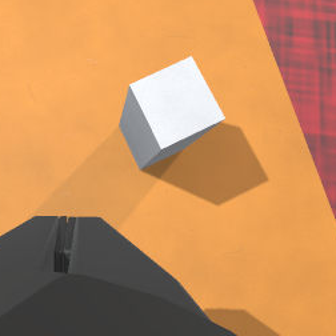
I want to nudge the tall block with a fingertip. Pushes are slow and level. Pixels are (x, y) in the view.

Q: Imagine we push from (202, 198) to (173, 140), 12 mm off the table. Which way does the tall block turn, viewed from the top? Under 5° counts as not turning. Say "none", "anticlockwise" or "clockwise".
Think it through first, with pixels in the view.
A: In the view, it goes mostly up.
The center of mass is at (161, 122). Projected to the push's height, it's at (153, 134).
The push's line passes right of the center of mass.
Pushing up, right of the center of mass, turns it counterclockwise.
Answer: anticlockwise
